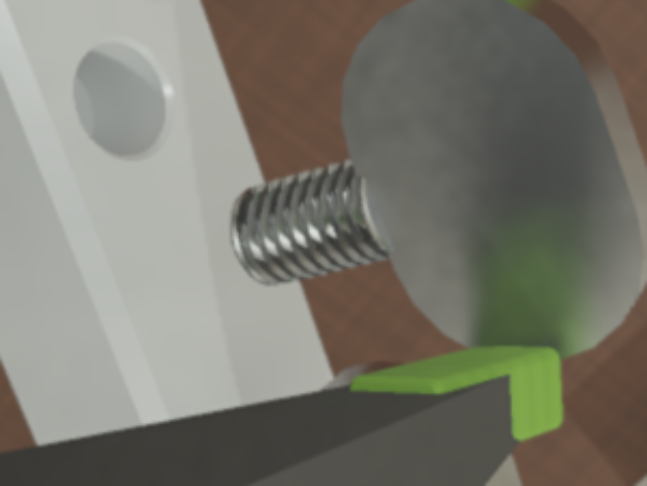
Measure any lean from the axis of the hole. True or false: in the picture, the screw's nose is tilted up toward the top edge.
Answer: False
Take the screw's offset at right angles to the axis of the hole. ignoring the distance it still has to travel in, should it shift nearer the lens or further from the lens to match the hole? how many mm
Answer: nearer the lens, 2.0 mm
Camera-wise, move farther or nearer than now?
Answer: Nearer
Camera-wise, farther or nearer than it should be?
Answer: Farther
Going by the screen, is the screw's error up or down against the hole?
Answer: The error is down on the screen.
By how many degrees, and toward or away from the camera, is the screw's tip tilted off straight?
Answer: 6 degrees, toward the camera.
